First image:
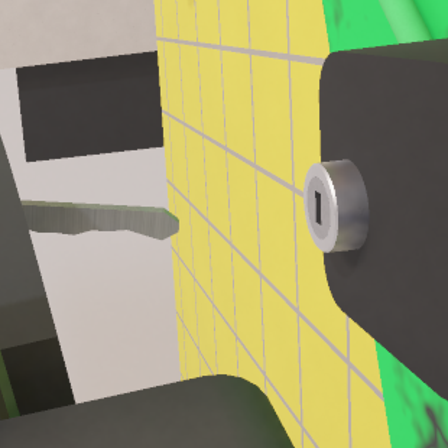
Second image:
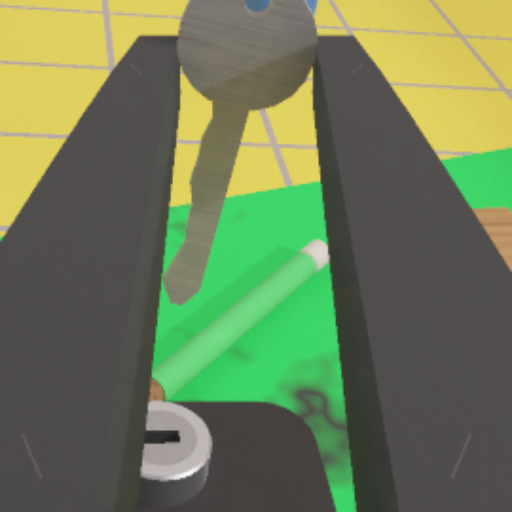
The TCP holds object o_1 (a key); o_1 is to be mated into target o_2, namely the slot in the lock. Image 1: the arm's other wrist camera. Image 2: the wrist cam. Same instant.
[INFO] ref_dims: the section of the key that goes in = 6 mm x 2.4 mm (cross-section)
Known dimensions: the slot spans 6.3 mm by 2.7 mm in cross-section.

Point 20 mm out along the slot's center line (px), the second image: (175, 335)
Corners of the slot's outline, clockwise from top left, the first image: (315, 190), (320, 193), (321, 225), (316, 222)
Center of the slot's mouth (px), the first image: (318, 208)
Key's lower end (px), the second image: (176, 300)
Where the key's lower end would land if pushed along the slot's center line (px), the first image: (317, 210)
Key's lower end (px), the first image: (178, 225)
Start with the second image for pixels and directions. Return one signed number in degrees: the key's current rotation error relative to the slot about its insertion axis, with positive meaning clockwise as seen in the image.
9
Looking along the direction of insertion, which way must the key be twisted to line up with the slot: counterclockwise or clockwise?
counterclockwise
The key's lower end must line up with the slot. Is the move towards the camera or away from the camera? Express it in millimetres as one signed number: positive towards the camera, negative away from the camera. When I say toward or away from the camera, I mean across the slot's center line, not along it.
0.4
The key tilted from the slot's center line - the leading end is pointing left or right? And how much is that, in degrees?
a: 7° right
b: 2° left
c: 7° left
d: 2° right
c
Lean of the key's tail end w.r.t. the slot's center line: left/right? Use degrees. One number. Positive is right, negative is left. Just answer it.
7
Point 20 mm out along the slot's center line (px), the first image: (212, 219)
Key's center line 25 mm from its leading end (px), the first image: (48, 218)
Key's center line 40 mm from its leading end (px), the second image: (241, 61)
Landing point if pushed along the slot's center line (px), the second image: (157, 434)
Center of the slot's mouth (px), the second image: (160, 437)
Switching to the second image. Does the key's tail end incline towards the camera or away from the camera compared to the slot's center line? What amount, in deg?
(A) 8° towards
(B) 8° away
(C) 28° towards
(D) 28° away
B
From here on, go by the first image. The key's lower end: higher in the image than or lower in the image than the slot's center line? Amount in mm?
Lower, 0.4 mm
